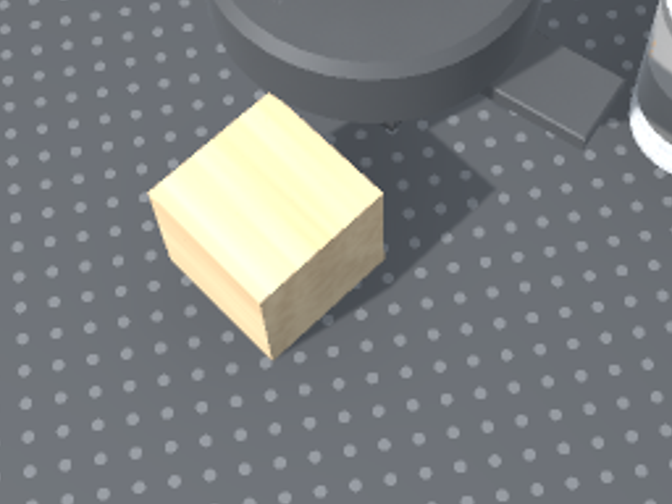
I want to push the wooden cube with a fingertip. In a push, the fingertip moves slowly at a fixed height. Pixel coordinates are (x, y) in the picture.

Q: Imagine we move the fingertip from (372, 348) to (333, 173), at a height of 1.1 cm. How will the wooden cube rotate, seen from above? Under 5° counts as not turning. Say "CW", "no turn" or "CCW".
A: CCW

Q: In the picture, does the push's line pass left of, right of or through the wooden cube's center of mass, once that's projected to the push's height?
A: Right of it

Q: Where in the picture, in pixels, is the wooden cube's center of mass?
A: (271, 227)

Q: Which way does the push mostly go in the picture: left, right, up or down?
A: up
